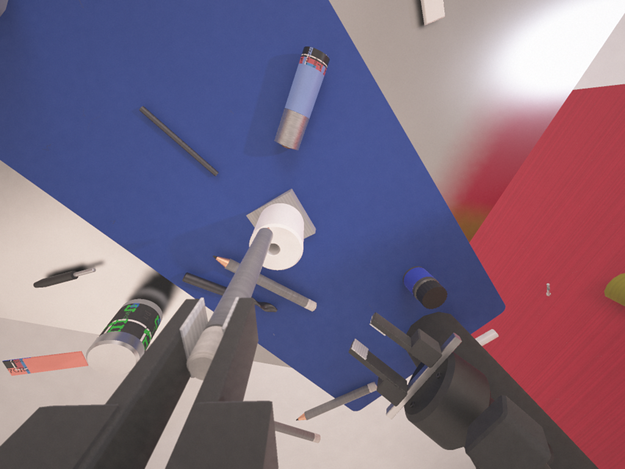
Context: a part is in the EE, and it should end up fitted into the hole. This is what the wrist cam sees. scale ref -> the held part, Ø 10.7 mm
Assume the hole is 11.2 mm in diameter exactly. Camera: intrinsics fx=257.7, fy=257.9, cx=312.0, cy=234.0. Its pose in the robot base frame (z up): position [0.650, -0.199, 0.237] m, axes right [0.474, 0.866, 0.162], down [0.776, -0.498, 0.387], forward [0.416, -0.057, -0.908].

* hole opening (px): [273, 249]
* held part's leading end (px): [268, 227]
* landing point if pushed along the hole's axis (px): [270, 222]

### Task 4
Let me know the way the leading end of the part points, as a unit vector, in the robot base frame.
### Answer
[0.12, 0.10, -0.99]

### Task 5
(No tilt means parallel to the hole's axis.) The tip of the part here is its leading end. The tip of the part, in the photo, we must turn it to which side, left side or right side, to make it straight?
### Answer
left

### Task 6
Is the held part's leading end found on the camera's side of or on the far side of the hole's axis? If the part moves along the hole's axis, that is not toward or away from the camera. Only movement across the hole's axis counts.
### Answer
camera's side

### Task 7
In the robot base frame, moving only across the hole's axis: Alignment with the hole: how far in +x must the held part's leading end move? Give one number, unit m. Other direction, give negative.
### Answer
0.0214

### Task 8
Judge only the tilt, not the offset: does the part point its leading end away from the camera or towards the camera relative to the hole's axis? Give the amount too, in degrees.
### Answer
away, 7°

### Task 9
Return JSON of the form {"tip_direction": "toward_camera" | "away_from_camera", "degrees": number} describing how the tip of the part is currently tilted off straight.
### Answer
{"tip_direction": "away_from_camera", "degrees": 7}

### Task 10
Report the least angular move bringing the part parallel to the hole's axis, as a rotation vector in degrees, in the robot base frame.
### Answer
[3, 7, 1]
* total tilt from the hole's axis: 7°
